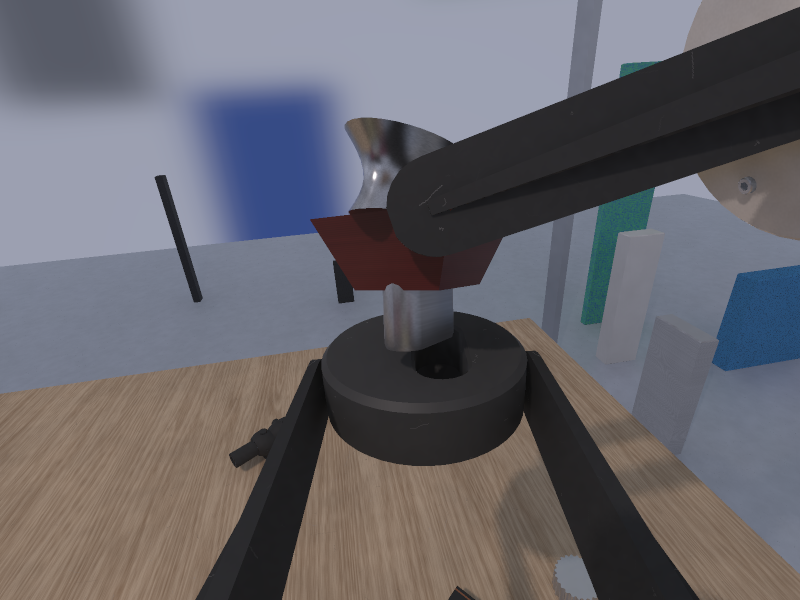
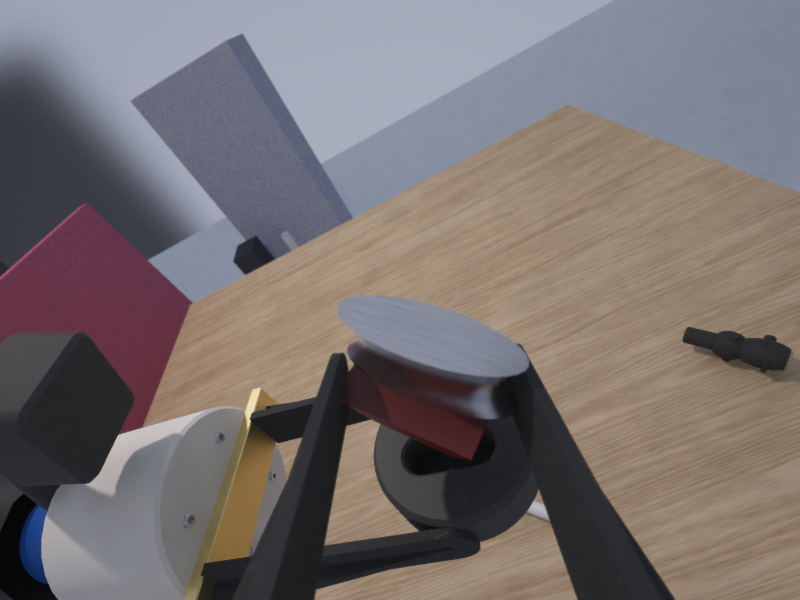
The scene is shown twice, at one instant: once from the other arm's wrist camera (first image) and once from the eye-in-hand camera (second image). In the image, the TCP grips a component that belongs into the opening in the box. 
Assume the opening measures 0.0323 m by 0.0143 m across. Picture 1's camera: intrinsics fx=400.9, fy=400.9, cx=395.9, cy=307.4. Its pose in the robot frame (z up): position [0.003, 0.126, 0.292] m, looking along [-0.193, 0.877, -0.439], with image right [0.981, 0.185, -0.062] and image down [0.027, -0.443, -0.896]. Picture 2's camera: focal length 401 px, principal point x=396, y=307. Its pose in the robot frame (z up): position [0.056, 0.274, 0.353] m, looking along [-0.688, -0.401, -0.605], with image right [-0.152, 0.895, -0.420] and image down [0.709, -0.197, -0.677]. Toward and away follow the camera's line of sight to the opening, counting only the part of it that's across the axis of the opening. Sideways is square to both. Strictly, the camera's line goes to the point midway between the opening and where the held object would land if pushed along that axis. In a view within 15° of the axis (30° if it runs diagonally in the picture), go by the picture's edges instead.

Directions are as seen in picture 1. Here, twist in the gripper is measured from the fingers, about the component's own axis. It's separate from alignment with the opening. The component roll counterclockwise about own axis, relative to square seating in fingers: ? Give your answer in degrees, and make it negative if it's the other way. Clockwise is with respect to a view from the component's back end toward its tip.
-29

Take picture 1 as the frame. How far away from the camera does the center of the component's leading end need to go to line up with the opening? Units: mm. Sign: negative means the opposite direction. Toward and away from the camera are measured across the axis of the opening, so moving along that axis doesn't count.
5

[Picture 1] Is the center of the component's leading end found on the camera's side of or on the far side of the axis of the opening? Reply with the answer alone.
Camera's side

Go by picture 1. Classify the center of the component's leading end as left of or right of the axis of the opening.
Left

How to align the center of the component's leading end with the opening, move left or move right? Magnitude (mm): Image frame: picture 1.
Right, 5 mm

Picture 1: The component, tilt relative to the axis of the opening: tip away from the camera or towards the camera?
Towards

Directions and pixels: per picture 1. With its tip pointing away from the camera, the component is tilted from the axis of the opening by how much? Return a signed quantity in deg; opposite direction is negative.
-16

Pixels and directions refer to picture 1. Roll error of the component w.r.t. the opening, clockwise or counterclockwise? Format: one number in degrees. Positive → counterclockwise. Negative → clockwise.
-29
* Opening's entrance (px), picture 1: x=439, y=347
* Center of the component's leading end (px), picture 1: x=421, y=341
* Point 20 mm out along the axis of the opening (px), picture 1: x=437, y=281
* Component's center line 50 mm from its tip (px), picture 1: x=416, y=152
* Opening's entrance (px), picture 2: x=447, y=448
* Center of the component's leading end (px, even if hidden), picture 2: x=428, y=431
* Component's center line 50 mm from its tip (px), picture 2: x=424, y=333
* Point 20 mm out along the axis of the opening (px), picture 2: x=429, y=418
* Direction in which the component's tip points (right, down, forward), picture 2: [0.08, 0.73, 0.68]
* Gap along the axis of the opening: 4 mm
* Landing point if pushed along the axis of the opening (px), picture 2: x=432, y=438
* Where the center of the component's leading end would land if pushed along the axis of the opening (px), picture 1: x=422, y=355
